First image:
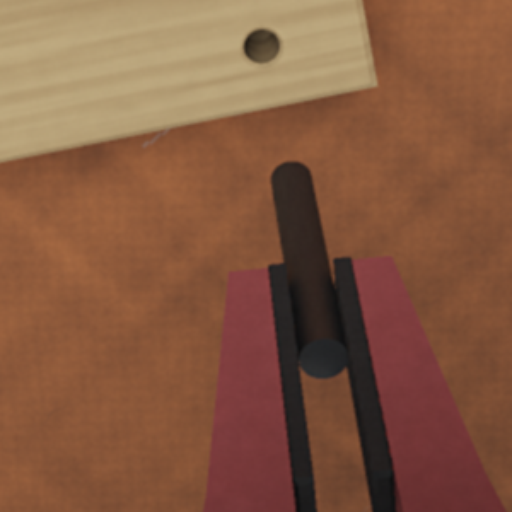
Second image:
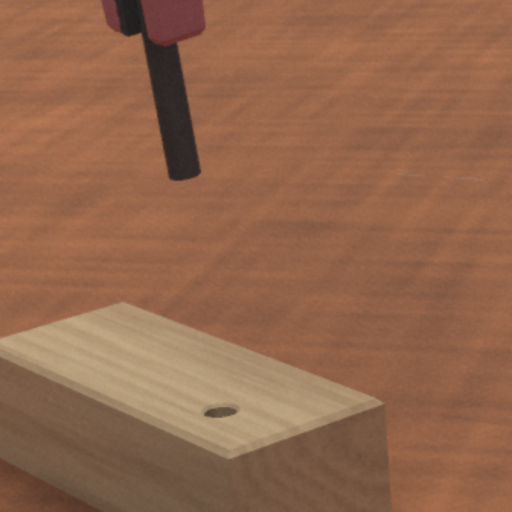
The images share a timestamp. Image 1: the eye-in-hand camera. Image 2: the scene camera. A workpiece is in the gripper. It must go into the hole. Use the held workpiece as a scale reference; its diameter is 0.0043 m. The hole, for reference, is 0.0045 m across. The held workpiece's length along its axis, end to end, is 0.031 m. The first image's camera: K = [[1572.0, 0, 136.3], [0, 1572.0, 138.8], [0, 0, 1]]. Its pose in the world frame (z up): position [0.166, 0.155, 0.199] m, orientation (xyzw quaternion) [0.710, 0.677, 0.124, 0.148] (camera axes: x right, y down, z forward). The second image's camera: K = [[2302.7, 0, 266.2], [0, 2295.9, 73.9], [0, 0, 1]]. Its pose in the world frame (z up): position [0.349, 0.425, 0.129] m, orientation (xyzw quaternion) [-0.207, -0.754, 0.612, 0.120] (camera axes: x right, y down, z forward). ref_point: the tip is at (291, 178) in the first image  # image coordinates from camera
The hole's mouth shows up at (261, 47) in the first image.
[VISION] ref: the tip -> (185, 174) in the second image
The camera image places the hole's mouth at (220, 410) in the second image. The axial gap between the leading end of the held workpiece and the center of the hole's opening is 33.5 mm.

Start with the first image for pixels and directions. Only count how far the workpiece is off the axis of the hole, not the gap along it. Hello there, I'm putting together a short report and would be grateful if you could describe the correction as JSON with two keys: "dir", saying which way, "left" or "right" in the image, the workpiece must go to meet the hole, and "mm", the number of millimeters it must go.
{"dir": "left", "mm": 1}
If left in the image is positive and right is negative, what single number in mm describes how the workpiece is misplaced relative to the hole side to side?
-1 mm
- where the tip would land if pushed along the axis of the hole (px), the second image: (205, 418)
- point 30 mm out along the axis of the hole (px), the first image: (276, 141)
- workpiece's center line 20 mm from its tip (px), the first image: (311, 288)
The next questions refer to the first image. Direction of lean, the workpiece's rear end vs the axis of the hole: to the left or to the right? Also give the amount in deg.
0.5° right
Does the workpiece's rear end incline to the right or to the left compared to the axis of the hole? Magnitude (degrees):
0.5° right
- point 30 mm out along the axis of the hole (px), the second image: (202, 194)
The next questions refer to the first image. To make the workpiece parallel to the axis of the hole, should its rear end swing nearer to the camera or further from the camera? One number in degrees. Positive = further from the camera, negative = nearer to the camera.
-6.7
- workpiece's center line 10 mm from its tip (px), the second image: (171, 102)
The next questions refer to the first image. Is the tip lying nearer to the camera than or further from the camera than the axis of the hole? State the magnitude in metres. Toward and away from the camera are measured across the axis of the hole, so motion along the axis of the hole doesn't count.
0.003 m further
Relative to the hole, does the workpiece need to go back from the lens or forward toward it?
Forward toward the lens, 3 mm.
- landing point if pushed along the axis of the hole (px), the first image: (273, 69)
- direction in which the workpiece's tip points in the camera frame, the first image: [0.00, -0.48, 0.88]
